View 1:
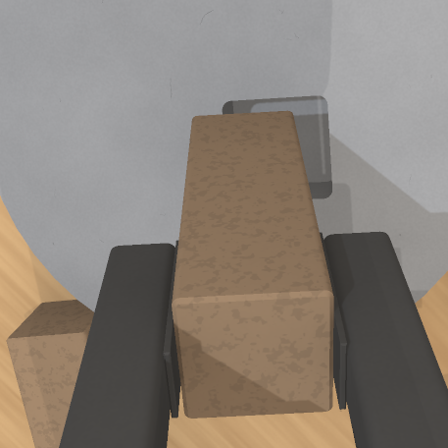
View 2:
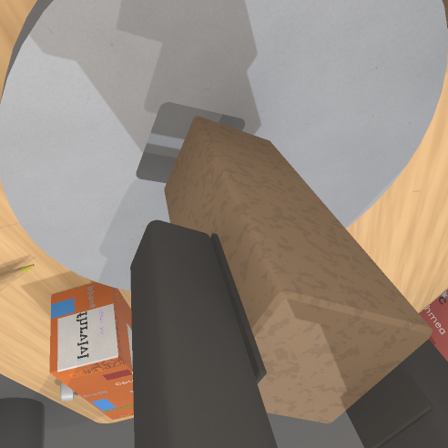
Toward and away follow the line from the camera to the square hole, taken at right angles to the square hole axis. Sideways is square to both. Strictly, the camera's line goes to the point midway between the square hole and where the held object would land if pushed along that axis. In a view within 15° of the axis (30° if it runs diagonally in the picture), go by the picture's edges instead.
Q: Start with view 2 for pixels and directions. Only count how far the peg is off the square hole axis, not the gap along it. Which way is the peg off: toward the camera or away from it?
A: Away from the camera, 5 mm.

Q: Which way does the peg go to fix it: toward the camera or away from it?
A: Toward the camera, 5 mm.

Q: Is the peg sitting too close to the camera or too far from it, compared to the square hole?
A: Too far

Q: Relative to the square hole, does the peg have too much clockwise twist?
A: Yes.

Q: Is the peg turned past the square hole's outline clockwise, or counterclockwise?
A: clockwise

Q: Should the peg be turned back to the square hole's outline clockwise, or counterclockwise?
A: counterclockwise

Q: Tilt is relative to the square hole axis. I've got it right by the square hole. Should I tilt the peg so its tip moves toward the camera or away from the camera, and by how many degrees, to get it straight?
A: Tip toward the camera, 15°

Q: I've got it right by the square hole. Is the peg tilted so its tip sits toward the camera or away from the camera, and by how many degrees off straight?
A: Tip away from the camera, 15°

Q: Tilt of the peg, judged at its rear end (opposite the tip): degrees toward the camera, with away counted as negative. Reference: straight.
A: 15°

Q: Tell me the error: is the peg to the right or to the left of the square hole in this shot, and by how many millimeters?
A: To the right, 6 millimeters

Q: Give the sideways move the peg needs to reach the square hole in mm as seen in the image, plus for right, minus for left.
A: -6 mm
